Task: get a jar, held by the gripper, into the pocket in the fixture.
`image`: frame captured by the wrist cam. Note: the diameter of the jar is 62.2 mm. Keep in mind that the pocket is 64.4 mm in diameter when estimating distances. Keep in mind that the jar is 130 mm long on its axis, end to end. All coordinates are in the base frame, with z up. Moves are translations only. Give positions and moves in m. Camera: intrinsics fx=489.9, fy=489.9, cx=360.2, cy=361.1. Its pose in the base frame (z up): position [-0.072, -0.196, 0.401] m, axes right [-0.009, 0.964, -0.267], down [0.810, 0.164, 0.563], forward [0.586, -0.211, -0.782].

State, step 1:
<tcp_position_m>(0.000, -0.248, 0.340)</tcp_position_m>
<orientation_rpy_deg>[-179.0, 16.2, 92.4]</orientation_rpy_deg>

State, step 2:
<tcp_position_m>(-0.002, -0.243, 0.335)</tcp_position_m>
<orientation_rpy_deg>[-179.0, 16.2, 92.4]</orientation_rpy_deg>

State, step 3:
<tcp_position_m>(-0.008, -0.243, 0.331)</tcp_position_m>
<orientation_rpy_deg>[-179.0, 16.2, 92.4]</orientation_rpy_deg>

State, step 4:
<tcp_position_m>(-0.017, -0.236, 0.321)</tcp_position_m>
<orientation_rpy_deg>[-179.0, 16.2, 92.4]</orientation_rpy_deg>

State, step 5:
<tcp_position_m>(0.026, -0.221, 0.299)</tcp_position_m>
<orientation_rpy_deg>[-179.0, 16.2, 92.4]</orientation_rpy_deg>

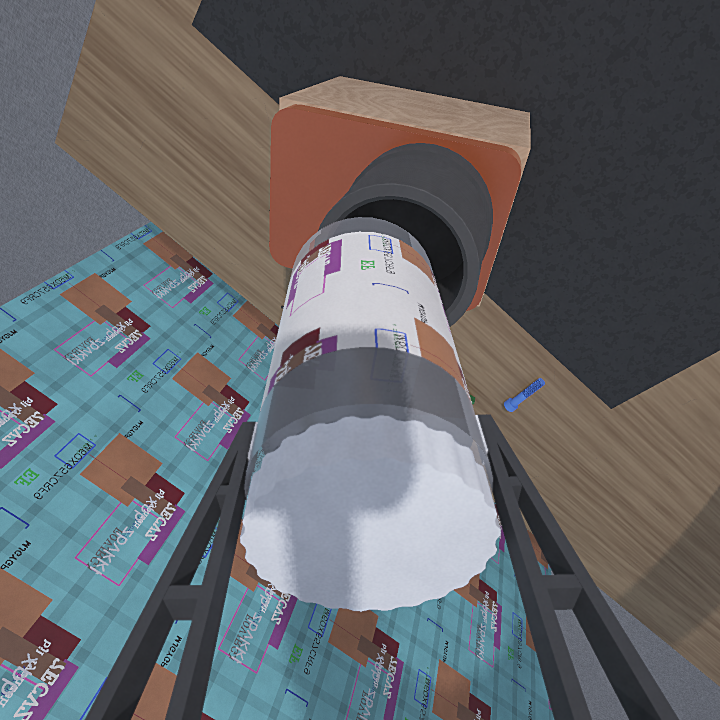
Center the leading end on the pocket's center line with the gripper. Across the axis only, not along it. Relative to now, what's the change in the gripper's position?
(-0.001, 0.010, 0.000)
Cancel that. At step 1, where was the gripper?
(0.000, -0.248, 0.340)
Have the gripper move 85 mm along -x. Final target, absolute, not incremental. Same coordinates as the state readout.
(-0.059, -0.221, 0.299)
